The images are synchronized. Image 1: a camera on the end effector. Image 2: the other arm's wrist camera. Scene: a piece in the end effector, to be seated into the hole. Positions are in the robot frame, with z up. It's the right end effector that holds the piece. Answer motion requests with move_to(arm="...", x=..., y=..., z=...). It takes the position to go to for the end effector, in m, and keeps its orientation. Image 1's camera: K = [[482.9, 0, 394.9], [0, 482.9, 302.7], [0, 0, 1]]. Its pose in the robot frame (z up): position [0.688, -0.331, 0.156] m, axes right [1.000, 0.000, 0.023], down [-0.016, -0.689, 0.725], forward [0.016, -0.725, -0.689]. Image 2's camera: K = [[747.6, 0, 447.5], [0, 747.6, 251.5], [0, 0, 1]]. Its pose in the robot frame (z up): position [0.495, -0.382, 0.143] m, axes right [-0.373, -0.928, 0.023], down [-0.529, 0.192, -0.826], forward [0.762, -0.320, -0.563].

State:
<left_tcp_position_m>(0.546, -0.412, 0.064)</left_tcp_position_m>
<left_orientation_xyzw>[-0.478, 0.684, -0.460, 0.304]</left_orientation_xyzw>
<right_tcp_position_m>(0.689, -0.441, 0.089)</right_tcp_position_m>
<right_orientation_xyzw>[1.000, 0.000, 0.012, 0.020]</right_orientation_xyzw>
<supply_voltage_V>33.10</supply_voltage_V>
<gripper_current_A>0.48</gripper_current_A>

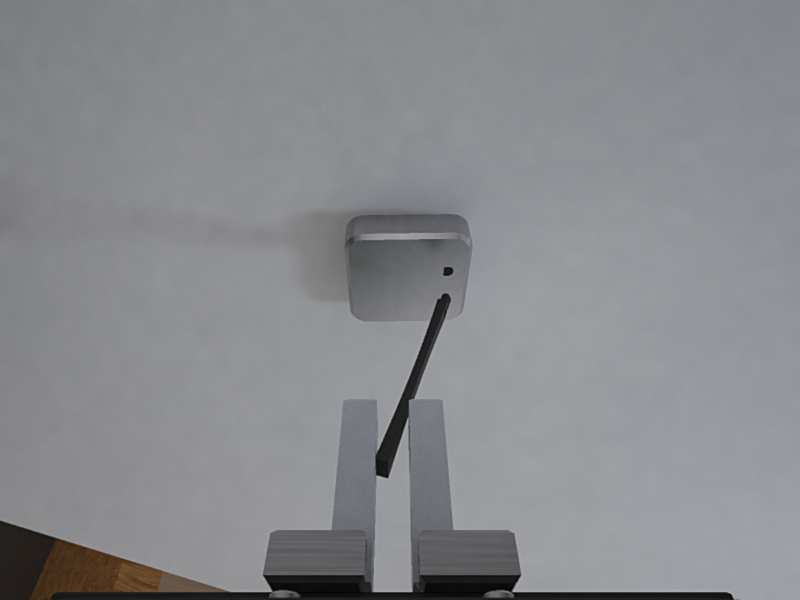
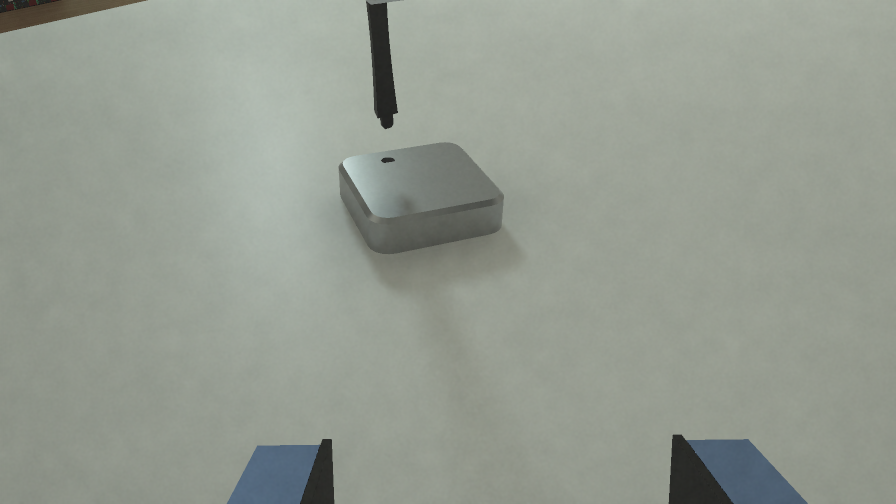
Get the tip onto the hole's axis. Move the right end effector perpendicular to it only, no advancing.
move_to(arm="right", x=0.691, y=-0.441, z=0.089)
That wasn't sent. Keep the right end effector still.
move_to(arm="right", x=0.689, y=-0.441, z=0.089)
